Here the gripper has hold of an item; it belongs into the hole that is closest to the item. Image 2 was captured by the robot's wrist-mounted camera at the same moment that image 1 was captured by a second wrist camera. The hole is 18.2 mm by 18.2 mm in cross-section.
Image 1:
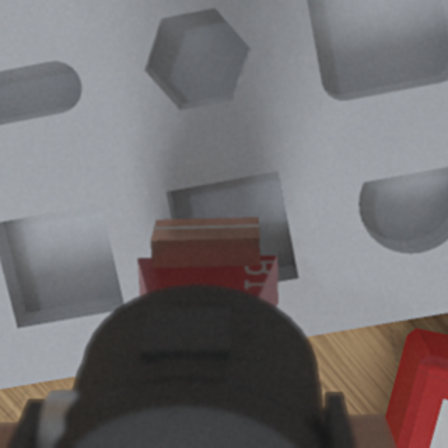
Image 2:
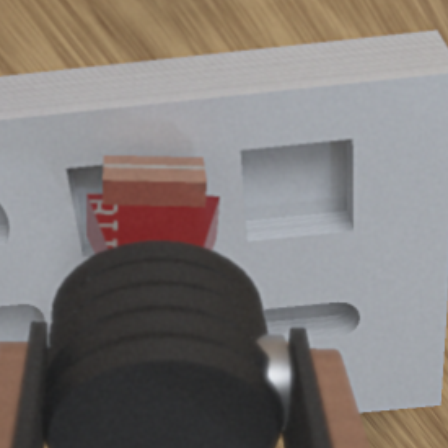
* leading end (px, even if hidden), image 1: (209, 263)
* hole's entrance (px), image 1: (232, 235)
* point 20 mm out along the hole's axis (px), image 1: (233, 283)
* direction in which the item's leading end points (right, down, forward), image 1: [0.05, -0.24, 0.97]
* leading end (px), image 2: (151, 197)
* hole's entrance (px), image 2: (128, 208)
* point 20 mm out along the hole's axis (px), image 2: (126, 282)
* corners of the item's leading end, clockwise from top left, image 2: (106, 155), (200, 157), (194, 237), (105, 235)
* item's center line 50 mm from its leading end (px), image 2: (161, 402)
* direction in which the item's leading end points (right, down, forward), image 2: [-0.04, -0.50, 0.87]
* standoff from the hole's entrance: 2.1 mm
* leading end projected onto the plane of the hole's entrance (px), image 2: (151, 190)
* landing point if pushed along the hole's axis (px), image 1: (209, 258)

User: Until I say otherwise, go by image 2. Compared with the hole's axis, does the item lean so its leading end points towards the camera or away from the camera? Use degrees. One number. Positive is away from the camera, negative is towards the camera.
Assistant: 3.6

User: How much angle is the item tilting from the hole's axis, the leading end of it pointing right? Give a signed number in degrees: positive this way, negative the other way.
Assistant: -1.0

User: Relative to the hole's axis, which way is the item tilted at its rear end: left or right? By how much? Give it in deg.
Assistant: right, 1.0°

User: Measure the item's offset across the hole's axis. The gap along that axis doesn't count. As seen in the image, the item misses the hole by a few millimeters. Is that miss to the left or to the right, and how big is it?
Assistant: To the right, 3.9 mm

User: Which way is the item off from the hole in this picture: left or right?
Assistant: right

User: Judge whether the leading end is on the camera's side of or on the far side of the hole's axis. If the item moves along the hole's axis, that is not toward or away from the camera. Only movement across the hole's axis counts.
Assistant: camera's side

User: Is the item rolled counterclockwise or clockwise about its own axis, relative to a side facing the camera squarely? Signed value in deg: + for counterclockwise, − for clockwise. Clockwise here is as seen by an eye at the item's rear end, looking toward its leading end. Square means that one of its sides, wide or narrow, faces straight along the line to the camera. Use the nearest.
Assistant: -4.6

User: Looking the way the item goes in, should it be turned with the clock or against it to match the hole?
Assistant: Against it

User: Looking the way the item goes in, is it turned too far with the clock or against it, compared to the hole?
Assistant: With it

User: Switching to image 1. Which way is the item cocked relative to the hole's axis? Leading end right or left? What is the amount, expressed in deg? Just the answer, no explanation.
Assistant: right, 0.7°

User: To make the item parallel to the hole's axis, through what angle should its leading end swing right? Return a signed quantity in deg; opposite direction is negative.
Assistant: -0.7
